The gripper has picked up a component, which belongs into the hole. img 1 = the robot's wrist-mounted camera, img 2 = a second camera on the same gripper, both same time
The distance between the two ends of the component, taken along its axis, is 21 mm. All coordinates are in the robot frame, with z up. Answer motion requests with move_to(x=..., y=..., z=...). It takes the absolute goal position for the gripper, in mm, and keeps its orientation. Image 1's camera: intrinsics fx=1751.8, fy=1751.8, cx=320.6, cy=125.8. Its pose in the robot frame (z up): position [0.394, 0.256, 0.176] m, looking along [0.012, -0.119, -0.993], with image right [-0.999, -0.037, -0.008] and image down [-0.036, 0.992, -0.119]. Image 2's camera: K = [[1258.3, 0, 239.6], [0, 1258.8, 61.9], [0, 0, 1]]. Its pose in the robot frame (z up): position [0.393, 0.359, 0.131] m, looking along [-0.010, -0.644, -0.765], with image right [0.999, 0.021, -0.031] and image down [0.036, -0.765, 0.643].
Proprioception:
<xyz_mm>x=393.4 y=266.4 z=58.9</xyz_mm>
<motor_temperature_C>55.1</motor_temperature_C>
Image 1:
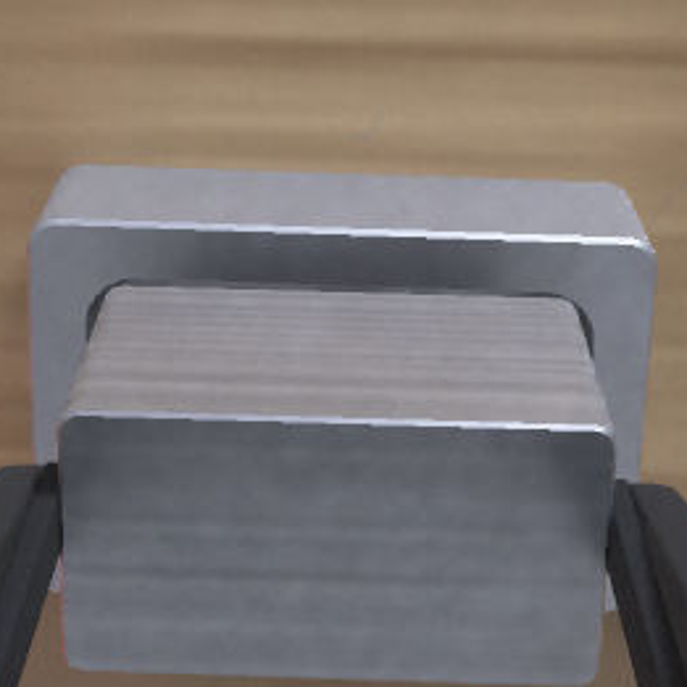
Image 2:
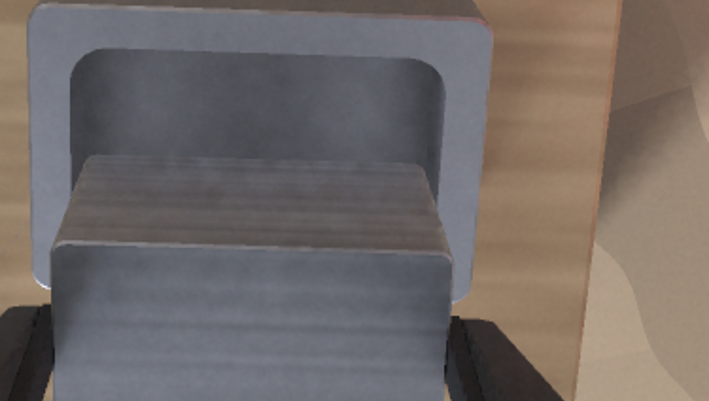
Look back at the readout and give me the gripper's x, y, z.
x=393.4 y=266.4 z=58.9

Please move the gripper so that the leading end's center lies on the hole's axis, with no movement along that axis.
move_to(x=393.4, y=271.7, z=56.6)
